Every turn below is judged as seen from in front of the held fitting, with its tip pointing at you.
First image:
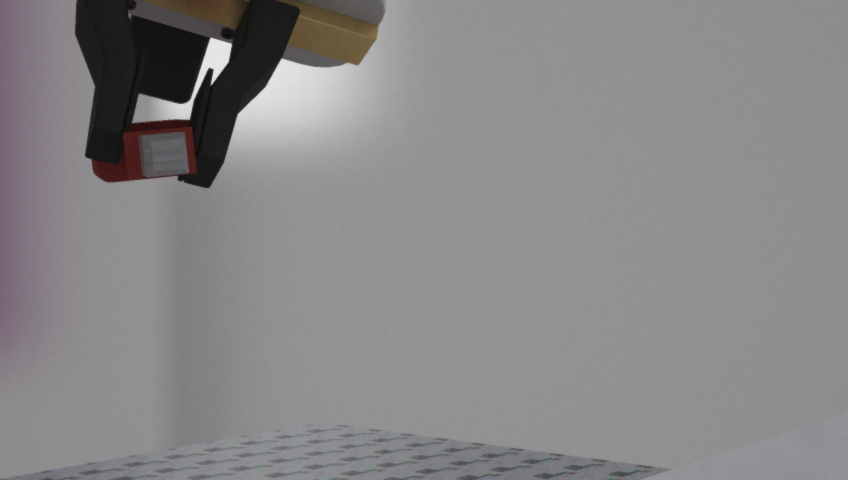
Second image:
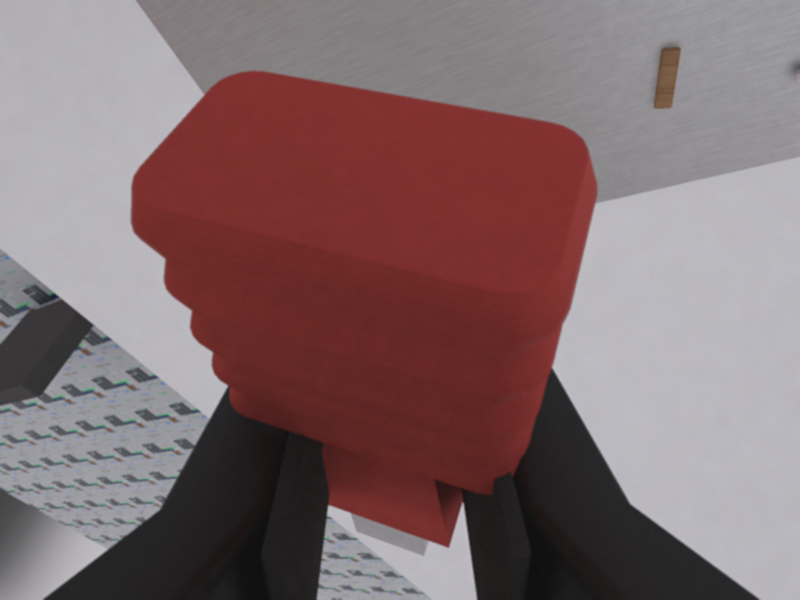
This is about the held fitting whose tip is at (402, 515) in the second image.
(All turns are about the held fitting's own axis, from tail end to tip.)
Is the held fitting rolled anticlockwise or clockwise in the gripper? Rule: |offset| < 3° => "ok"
Anticlockwise
